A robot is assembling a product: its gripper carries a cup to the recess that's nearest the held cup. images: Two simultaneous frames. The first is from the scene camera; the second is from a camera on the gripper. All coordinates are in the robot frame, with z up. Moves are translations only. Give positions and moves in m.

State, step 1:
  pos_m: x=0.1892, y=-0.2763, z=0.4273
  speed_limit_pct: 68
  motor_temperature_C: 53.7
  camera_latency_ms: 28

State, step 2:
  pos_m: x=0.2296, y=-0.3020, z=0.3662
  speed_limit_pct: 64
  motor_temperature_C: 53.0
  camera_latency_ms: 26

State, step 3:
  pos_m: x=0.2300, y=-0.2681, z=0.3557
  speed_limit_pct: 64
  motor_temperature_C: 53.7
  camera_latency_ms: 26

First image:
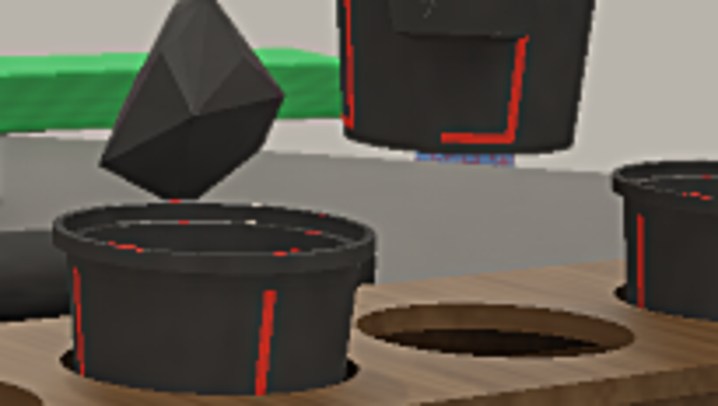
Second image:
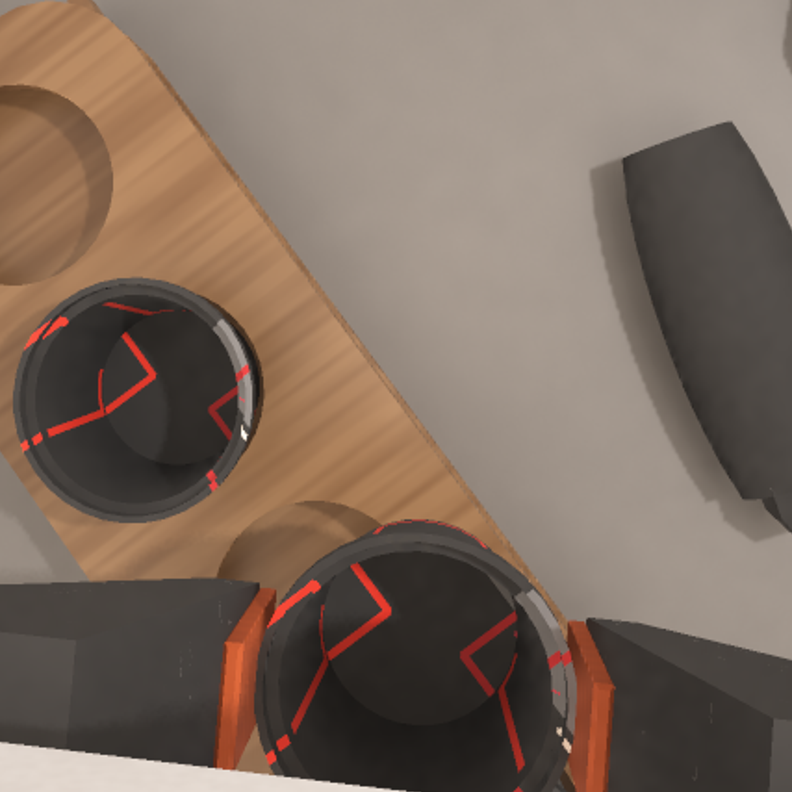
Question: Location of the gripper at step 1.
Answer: x=0.1892, y=-0.2763, z=0.4273
